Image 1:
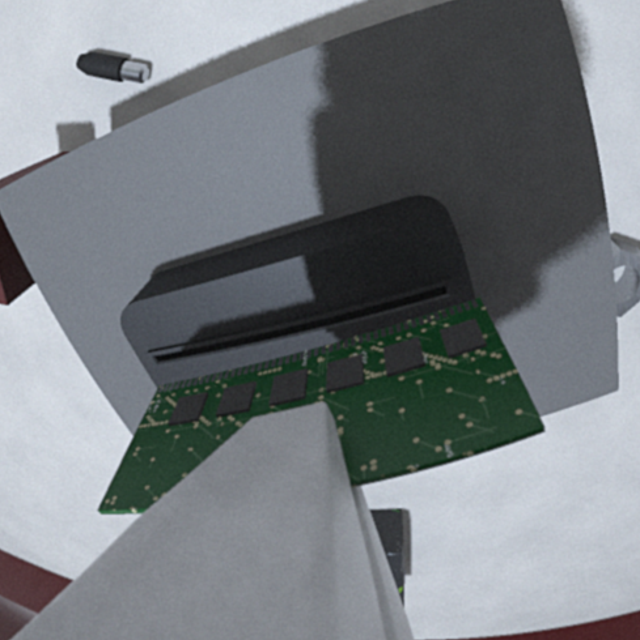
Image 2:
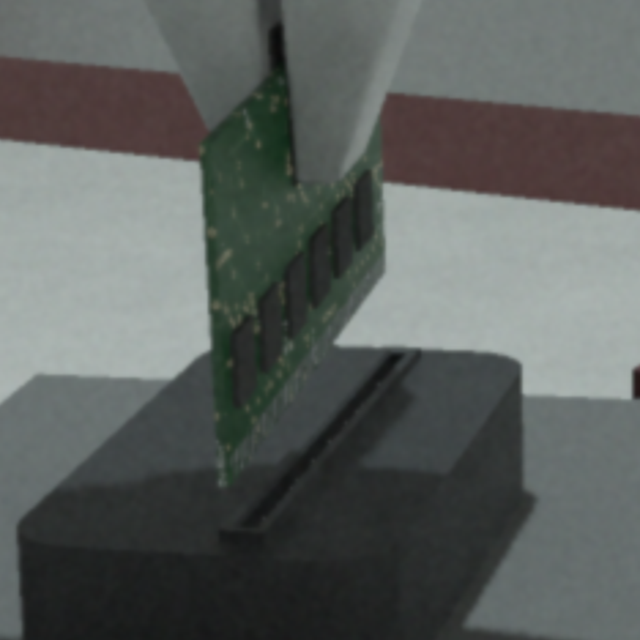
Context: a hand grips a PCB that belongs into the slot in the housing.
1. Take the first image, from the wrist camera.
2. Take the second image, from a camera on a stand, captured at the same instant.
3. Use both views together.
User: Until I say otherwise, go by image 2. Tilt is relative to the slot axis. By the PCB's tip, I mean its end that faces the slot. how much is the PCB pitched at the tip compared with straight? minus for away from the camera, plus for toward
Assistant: -4°
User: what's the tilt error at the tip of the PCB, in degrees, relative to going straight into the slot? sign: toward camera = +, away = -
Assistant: -4°
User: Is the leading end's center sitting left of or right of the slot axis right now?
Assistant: Left
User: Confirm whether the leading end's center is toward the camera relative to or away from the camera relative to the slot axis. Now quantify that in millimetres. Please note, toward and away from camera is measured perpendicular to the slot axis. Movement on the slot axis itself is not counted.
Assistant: Toward, 8.0 mm
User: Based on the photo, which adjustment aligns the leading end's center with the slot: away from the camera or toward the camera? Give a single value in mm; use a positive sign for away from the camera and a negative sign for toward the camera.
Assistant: 8.0
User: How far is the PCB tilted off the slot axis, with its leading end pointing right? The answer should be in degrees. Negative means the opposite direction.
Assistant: 1
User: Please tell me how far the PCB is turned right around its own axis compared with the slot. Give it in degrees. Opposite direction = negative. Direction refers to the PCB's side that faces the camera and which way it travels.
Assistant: 0
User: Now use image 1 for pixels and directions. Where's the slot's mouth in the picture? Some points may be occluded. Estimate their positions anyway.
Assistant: (285, 333)
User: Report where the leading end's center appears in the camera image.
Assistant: (308, 352)
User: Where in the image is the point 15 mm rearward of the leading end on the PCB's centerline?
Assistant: (304, 387)
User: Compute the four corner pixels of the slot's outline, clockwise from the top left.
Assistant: (157, 356), (440, 288), (442, 296), (161, 362)
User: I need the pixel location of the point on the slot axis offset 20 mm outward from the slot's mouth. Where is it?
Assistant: (272, 376)
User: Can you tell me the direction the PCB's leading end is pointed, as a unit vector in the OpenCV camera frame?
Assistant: [0.04, -0.31, 0.95]
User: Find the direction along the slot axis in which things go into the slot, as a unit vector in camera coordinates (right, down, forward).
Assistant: [0.11, -0.34, 0.94]
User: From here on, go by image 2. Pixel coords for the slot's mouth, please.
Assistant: (329, 429)
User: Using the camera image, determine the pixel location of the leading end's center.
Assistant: (309, 370)
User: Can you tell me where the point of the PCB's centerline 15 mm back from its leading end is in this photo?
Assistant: (305, 274)
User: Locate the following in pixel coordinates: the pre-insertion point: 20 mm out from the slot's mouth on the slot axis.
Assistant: (325, 301)
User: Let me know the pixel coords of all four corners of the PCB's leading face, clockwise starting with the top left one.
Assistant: (373, 276), (383, 277), (234, 481), (223, 480)
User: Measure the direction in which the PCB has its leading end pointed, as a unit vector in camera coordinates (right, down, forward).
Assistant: [0.05, 0.94, 0.33]
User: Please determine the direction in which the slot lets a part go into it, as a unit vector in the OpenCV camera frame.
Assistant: [0.03, 0.97, 0.26]
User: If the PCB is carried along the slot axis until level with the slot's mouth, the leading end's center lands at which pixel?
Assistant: (312, 445)
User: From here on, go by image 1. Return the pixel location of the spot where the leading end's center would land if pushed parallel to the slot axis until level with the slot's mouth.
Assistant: (313, 328)
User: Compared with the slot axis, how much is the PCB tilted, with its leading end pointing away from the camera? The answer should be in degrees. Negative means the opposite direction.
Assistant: 3
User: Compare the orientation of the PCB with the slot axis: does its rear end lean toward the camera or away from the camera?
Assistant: Toward
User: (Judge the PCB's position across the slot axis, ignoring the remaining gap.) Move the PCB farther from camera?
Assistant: Yes
